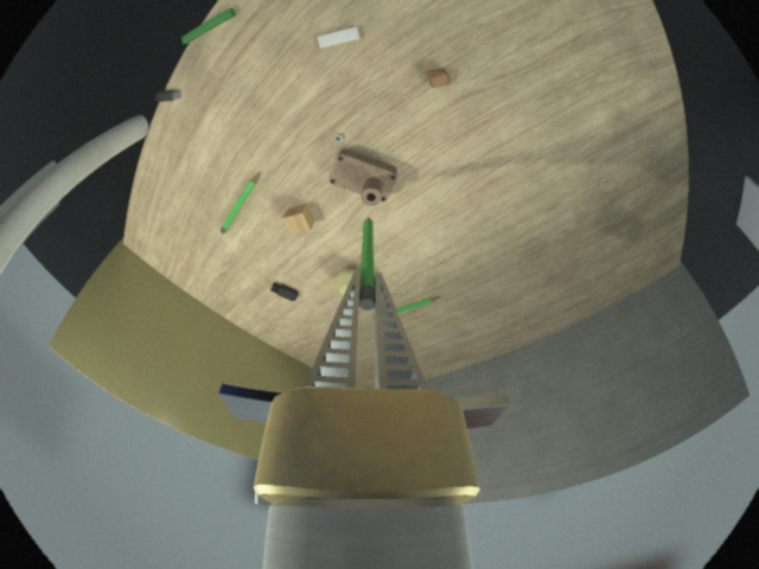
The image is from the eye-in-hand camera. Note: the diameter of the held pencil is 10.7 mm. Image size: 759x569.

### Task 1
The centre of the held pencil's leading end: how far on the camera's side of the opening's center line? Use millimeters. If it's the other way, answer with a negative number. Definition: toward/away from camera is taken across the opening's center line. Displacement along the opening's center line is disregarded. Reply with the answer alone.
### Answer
-6

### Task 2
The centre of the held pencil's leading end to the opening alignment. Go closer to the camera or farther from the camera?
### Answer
Closer

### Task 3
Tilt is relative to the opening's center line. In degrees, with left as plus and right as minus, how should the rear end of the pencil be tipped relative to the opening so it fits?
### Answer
+3°

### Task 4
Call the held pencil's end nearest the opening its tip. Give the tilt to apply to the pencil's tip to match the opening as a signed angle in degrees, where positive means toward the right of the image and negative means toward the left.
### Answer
+3°

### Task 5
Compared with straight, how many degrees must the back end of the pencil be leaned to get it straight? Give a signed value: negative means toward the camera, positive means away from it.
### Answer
+12°

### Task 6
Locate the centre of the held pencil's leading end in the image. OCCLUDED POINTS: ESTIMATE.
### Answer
(368, 217)

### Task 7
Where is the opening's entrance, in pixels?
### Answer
(371, 197)

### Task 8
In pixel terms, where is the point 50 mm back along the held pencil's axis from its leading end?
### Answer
(368, 237)

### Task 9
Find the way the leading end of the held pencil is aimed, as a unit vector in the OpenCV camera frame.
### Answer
[-0.03, -0.58, 0.82]

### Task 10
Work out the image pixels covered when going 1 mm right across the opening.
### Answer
0.9

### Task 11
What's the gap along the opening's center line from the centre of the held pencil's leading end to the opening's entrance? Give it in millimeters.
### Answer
Hard to tell from this far: roughly 27 to 58 mm. A closer look would help.

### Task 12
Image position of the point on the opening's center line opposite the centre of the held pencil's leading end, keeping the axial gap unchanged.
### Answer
(368, 212)

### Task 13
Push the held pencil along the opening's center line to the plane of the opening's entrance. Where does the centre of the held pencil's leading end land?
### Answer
(371, 202)
